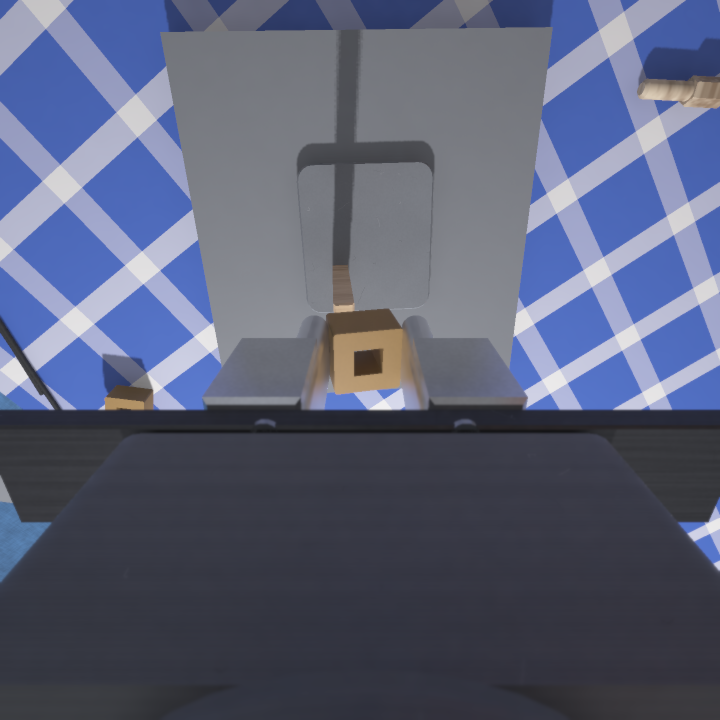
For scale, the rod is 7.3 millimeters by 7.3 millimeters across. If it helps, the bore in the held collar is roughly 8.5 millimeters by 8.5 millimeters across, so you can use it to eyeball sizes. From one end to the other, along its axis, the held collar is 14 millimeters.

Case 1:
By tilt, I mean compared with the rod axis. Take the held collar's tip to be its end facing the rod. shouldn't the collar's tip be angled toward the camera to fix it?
no

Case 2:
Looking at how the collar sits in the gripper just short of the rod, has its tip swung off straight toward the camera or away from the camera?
Its tip has swung 7° toward the camera.

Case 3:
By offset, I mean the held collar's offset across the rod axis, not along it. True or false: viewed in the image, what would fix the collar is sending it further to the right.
False

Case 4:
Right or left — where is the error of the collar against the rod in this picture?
Right

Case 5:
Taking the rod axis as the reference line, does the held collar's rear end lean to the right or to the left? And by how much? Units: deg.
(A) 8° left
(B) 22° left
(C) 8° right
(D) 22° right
C

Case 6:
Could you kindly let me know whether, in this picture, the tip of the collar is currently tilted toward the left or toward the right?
The tip is tilted toward the left.

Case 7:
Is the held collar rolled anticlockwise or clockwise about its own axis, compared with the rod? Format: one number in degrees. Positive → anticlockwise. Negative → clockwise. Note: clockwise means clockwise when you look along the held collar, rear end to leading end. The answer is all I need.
-2

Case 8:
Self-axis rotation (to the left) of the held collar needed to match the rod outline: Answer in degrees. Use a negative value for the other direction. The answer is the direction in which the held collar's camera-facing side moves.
2

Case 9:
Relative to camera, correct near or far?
Near

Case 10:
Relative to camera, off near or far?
Far

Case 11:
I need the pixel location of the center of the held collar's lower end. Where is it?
(358, 339)

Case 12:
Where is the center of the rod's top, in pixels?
(344, 313)

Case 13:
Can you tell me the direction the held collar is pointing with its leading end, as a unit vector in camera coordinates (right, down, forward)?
[-0.22, -0.51, 0.83]

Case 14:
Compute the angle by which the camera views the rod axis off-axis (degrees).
19

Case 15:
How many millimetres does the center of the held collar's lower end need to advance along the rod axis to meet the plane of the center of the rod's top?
19 mm

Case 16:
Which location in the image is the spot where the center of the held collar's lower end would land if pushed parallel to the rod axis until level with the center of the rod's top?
(354, 319)

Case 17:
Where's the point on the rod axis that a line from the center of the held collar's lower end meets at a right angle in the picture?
(346, 333)

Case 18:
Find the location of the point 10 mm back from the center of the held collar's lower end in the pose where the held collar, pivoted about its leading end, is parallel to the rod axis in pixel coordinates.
(360, 352)
